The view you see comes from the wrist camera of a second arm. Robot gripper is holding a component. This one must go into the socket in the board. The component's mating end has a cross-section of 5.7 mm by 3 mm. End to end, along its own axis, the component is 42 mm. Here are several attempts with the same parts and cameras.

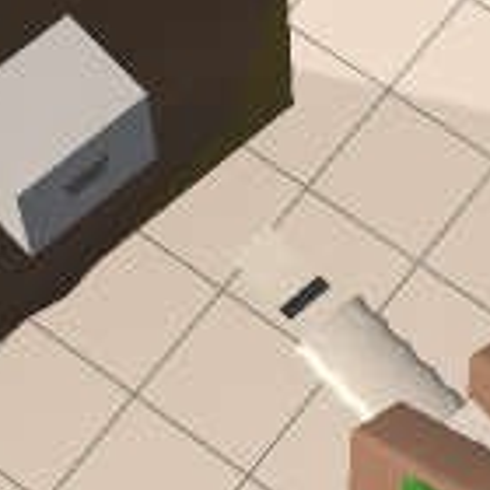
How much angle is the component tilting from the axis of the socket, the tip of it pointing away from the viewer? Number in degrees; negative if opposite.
0
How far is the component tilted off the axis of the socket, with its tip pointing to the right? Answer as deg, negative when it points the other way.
0
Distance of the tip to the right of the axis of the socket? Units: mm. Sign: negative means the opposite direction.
7

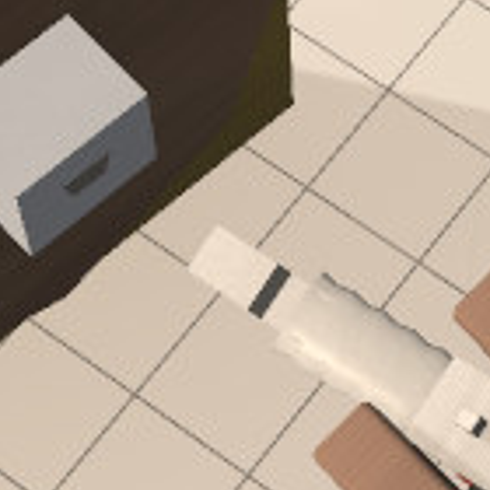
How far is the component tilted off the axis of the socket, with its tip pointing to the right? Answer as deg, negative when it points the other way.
-12
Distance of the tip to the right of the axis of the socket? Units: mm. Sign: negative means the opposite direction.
3

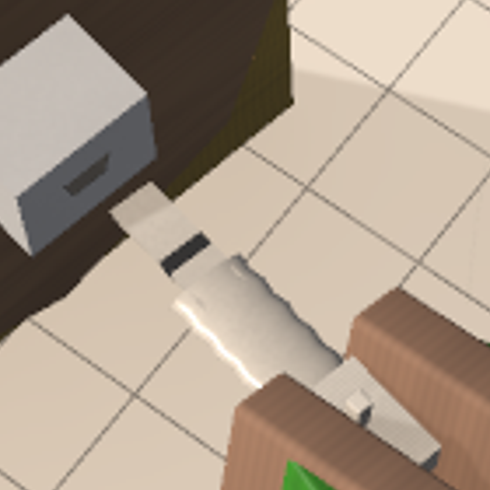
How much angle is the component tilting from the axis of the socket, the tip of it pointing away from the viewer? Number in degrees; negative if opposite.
0
